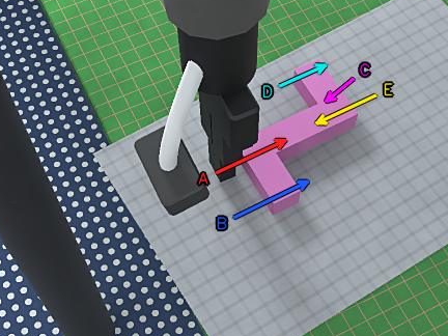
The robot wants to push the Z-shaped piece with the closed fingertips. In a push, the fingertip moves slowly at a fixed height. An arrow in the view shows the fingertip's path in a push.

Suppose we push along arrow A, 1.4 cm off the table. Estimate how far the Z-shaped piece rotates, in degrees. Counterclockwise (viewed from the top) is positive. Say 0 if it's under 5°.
0
